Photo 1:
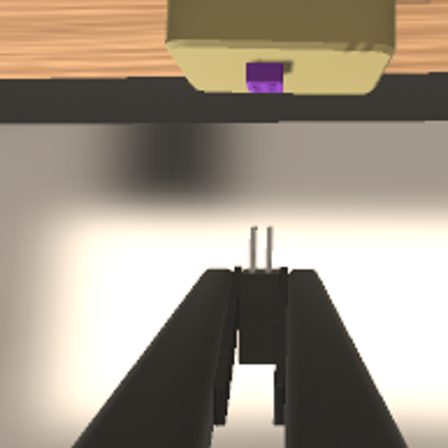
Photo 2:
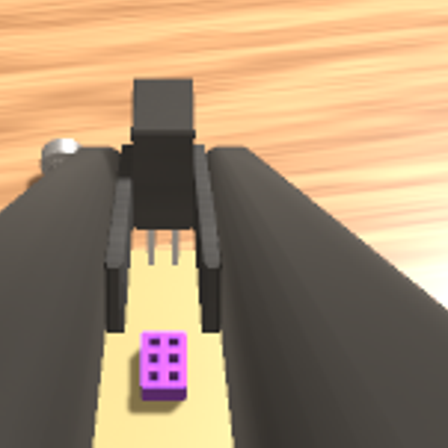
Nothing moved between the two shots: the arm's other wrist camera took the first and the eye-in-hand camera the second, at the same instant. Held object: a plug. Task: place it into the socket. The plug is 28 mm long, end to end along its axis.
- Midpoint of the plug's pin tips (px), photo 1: (261, 227)
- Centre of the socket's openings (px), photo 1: (265, 87)
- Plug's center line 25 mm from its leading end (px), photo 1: (258, 345)
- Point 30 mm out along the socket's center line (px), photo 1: (261, 221)
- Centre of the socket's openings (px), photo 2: (163, 358)
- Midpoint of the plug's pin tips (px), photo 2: (163, 245)
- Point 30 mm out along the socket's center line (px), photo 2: (163, 253)
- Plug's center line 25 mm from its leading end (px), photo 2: (163, 118)
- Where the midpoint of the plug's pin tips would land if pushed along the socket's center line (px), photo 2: (163, 355)
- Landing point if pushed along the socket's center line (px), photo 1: (265, 88)
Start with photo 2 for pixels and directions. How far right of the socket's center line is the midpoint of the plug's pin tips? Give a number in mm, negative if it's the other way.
-0.1
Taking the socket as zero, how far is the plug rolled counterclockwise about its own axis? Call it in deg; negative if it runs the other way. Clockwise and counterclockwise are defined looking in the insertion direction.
0
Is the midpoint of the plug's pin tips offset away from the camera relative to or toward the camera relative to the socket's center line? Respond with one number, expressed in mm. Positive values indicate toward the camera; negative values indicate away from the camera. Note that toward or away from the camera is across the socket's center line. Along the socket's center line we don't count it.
-0.7
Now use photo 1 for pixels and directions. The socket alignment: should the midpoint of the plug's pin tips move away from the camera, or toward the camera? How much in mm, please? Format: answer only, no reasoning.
Toward, 0.7 mm
